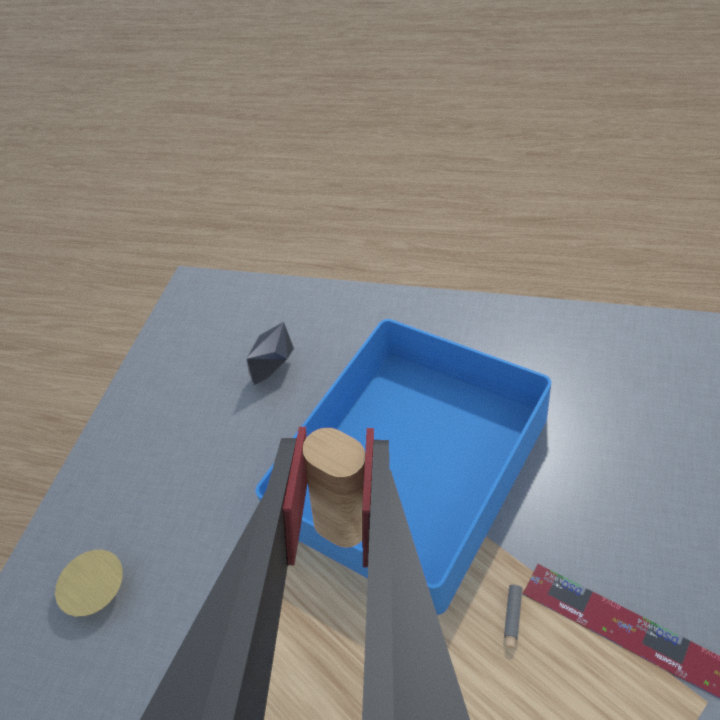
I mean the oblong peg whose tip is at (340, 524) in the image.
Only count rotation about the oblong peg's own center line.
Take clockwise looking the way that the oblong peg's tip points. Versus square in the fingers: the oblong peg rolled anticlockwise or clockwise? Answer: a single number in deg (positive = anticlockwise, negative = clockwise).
-31.1

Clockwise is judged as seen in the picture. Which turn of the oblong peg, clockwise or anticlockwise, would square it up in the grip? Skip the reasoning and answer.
anticlockwise

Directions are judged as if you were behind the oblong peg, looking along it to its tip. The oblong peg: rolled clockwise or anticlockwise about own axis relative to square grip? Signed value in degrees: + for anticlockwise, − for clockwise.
-31.1

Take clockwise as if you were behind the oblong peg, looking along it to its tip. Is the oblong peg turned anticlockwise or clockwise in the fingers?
clockwise
